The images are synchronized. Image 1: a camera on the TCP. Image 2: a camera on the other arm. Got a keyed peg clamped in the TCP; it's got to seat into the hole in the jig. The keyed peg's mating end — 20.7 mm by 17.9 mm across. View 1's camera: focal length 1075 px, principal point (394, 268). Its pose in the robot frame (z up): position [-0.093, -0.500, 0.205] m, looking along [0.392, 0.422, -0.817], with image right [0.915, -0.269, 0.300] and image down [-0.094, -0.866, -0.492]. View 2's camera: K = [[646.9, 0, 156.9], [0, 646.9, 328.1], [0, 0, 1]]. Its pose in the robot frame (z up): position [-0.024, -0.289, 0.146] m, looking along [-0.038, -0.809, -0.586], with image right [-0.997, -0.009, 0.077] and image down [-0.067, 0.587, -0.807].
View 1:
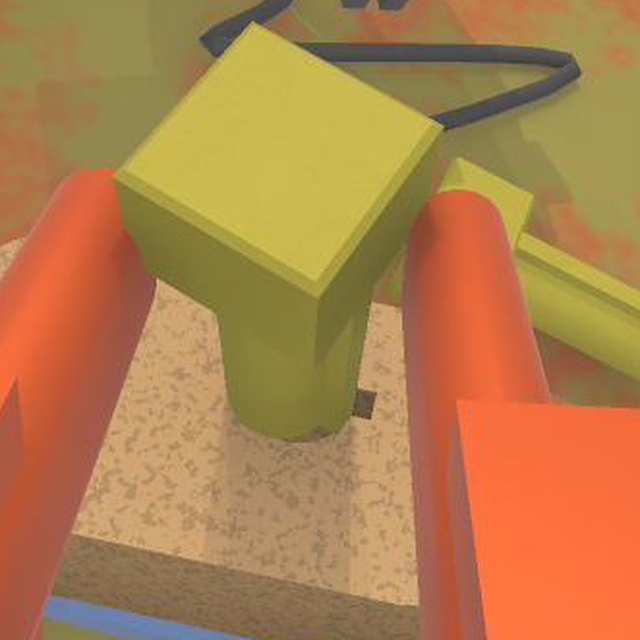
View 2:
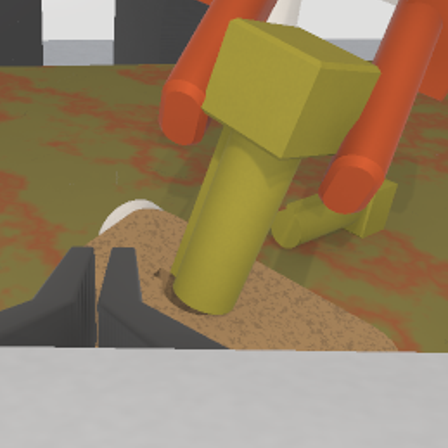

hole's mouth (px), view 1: (301, 390)
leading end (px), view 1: (282, 385)
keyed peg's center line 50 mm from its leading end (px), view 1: (282, 229)
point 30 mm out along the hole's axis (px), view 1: (303, 290)
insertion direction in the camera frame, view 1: [-0.08, 0.55, 0.83]
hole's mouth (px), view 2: (193, 292)
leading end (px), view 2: (203, 294)
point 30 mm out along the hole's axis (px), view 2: (230, 201)
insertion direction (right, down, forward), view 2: [-0.27, 0.71, 0.65]
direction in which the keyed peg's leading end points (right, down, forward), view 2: [-0.29, 0.77, 0.57]
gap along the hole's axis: 1.1 mm
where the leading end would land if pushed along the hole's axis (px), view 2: (202, 297)
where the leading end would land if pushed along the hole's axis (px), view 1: (282, 388)

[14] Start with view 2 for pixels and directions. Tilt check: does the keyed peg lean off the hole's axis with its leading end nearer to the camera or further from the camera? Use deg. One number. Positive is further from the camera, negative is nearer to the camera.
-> -6

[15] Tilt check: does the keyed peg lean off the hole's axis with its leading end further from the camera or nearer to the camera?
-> nearer

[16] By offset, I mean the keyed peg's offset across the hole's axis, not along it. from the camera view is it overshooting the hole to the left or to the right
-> to the right

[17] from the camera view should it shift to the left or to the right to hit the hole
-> to the left

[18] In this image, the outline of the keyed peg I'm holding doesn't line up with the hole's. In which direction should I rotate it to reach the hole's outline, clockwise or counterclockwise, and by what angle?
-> Counterclockwise, 20°.

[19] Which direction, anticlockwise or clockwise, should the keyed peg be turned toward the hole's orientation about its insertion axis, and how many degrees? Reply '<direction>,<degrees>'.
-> anticlockwise,20

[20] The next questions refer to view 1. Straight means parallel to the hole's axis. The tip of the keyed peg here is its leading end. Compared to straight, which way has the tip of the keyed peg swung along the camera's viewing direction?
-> Away from the camera

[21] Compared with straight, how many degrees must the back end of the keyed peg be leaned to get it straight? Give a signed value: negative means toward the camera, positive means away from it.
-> +6°
